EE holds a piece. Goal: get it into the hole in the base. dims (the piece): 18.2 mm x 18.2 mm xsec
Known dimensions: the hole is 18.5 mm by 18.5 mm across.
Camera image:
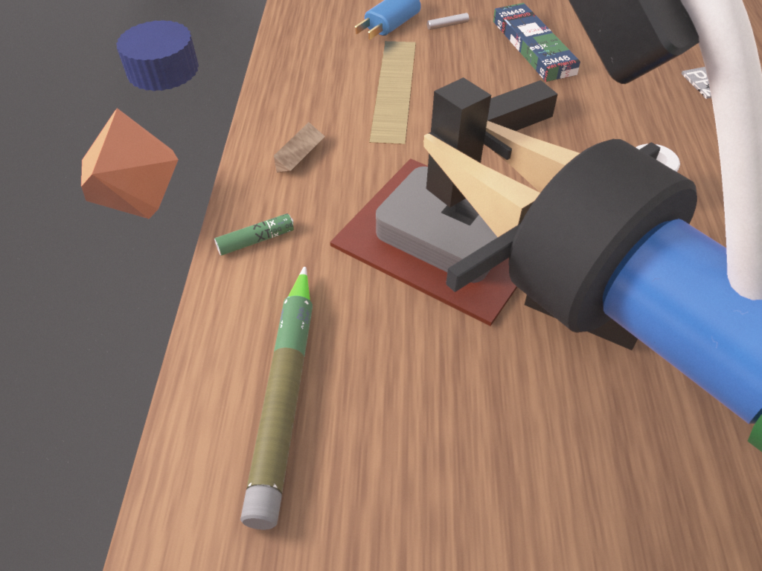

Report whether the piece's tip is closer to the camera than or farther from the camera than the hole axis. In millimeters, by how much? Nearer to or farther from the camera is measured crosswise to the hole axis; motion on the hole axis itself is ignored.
Closer, 13 mm
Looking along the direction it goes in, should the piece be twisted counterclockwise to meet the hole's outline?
Yes.
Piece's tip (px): (450, 190)
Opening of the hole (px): (463, 209)
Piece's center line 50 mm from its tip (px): (460, 107)
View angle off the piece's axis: 49 degrees
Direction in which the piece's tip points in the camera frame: [-0.01, 0.65, 0.76]
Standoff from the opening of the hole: 25 mm
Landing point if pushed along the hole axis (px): (447, 224)
